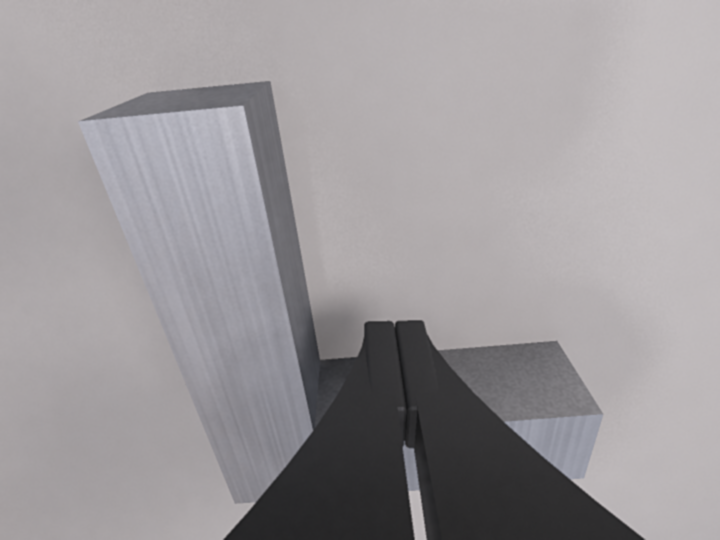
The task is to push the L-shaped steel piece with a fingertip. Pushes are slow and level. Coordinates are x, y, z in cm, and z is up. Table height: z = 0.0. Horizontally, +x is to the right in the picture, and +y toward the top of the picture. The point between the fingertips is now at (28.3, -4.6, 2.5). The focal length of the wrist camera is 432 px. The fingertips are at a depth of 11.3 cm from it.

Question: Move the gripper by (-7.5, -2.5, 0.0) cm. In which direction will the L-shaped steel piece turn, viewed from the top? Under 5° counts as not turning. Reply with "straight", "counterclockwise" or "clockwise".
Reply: counterclockwise

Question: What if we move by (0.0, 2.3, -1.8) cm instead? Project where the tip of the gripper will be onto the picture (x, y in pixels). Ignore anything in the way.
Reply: (390, 229)

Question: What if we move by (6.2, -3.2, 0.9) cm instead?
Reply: (608, 441)
